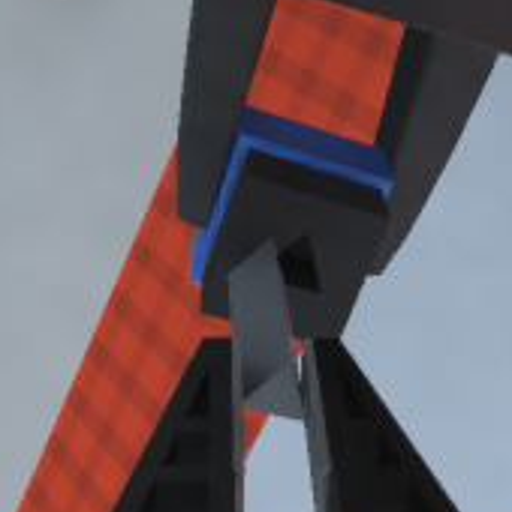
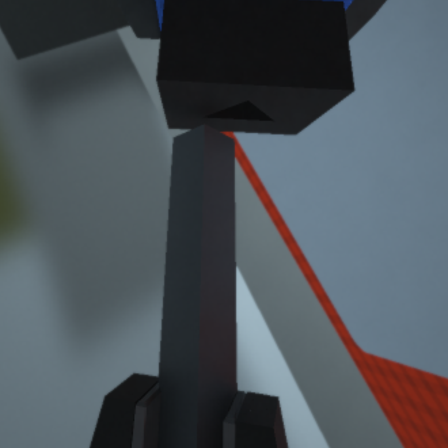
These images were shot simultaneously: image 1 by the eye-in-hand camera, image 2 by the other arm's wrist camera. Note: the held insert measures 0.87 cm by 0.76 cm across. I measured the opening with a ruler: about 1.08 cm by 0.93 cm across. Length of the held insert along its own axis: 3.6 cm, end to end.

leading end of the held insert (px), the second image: (204, 134)
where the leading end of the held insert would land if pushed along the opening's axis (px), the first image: (261, 257)
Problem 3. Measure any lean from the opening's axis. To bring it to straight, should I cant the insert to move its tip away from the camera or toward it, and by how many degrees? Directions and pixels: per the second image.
Tip toward the camera, 2°
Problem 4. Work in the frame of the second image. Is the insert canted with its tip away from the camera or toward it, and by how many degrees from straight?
Tip away from the camera, 2°
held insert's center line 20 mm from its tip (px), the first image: (270, 333)
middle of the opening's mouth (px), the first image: (294, 266)
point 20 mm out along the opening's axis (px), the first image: (301, 334)
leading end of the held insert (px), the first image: (262, 267)
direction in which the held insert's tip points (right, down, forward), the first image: [-0.14, -0.45, 0.88]
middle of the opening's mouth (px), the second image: (241, 113)
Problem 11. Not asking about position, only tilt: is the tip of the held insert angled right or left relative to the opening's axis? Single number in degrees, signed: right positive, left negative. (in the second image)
-1
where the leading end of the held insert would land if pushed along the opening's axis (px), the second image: (205, 112)
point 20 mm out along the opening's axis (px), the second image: (240, 279)
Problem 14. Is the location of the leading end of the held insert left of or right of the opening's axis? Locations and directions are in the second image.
left
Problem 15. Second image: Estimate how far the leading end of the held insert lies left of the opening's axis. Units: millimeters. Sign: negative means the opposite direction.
+5.1
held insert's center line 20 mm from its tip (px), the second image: (199, 310)
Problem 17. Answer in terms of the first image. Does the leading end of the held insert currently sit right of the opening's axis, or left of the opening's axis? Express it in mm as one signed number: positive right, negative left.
-4.7
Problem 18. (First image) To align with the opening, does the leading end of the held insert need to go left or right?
right
